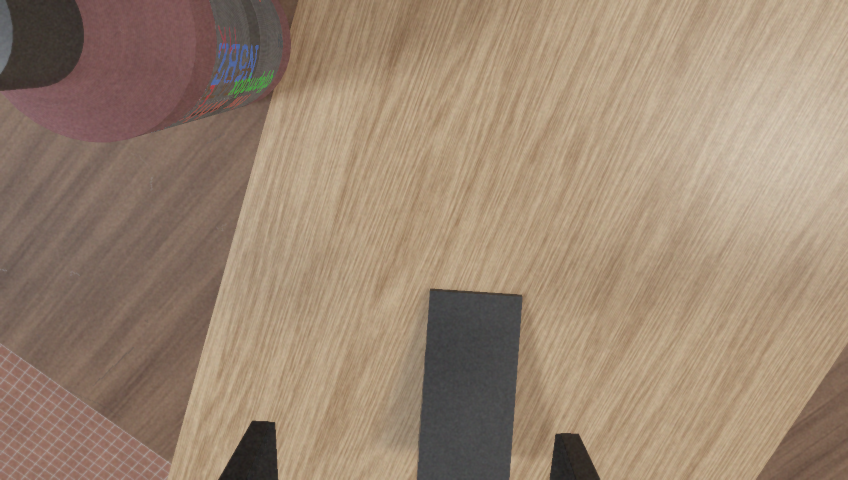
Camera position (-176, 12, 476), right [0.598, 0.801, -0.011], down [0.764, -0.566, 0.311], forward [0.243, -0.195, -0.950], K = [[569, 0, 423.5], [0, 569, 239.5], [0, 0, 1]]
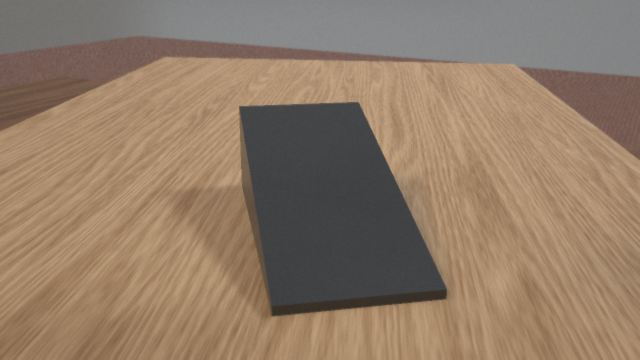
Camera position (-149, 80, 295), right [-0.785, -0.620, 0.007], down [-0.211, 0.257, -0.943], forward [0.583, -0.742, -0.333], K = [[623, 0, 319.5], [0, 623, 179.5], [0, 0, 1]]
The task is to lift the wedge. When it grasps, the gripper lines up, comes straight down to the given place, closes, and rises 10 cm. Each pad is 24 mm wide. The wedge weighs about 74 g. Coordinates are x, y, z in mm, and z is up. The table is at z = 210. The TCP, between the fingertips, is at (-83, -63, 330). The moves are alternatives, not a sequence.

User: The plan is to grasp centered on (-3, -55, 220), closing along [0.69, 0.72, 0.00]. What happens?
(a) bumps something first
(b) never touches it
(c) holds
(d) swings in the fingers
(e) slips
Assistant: a

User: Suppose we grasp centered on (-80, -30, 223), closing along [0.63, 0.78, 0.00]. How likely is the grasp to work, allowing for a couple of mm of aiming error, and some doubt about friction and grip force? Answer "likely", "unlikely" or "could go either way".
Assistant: unlikely

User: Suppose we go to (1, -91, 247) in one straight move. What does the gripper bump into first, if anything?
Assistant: Nothing

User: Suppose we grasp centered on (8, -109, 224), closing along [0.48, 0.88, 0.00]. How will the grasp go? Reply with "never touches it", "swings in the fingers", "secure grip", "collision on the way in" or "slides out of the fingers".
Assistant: slides out of the fingers

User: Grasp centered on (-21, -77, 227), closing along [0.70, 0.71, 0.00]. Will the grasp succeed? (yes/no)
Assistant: yes

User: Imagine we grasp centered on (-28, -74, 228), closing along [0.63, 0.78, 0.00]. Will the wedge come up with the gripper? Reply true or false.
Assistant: true

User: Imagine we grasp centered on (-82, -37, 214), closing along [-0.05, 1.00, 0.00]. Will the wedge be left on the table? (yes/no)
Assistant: yes

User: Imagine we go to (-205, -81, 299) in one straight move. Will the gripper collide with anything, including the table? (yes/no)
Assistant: no

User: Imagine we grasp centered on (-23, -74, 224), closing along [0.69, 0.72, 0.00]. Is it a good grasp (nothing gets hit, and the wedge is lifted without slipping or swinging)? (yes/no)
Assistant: yes

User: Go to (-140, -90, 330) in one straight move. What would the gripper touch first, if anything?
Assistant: Nothing
